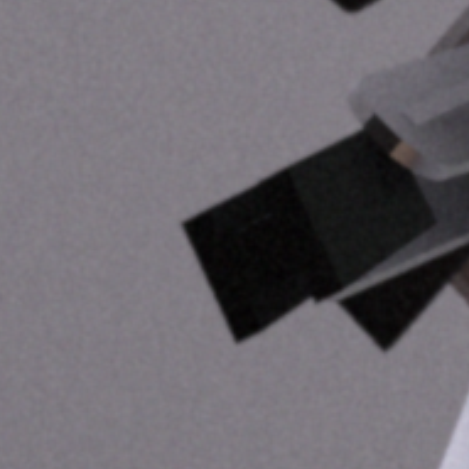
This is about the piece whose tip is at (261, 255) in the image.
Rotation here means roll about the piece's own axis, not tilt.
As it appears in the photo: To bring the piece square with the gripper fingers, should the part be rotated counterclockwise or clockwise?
Counterclockwise
